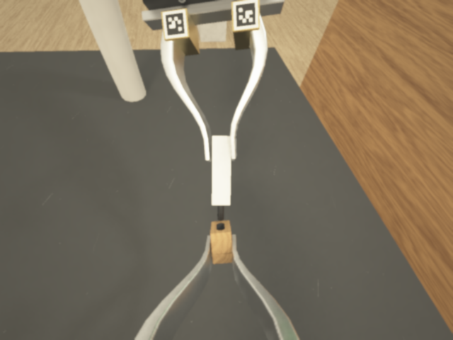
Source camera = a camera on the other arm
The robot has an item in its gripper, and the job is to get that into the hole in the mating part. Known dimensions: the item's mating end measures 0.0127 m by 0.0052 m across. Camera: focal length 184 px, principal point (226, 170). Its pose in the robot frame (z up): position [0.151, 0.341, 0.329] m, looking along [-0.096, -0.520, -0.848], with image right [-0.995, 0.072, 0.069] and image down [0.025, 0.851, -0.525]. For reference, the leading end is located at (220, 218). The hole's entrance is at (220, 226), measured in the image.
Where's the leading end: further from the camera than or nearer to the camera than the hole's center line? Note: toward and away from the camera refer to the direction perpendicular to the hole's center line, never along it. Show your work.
Leading end at (220, 218), hole at (220, 226)
Gap along the axis ≈ 2.1 mm
Pushed straight in, it lands at (220, 220)
Its miss has a component of 6.1 px further from the camera
Scale that way ≈ 0.5 px/mm
Offset = 6.1 / 0.5 = 12.2 mm
Answer: further
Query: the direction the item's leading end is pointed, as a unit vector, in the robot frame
[0.03, 0.78, -0.62]
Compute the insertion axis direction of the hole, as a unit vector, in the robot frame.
[-0.05, 0.78, -0.62]
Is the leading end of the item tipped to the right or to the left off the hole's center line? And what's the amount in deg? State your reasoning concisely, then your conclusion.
Leading end at (220, 218)
50 mm back along its center line: (221, 158)
If it were straight, that would be at (216, 159)
The difference has a component of 4.8 px to the right
At about 1.23 px/mm, that's 4.8 / 1.23 = 3.9 mm
Its rear end leans asin(3.9 / 50) = 4° that way, so its leading end points to the left
Answer: 4° left
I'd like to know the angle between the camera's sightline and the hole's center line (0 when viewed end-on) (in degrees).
66
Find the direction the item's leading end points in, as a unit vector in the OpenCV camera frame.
[-0.02, 0.99, 0.12]
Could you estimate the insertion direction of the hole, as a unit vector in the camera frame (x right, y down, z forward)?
[0.06, 0.99, 0.12]
